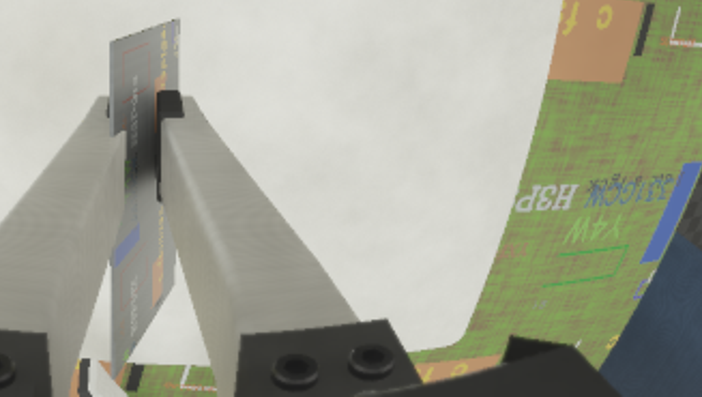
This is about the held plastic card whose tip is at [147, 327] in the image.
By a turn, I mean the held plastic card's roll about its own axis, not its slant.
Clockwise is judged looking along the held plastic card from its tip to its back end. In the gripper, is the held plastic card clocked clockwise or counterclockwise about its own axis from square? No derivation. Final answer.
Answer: Counterclockwise
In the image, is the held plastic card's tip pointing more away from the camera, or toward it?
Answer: Away
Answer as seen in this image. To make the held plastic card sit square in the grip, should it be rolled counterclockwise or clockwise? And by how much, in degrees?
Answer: Counterclockwise, 17.6°
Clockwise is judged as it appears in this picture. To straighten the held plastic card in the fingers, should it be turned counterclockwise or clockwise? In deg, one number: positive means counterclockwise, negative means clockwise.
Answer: 17.6
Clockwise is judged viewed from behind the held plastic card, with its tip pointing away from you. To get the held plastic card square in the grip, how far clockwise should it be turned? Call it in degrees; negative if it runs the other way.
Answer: -17.6
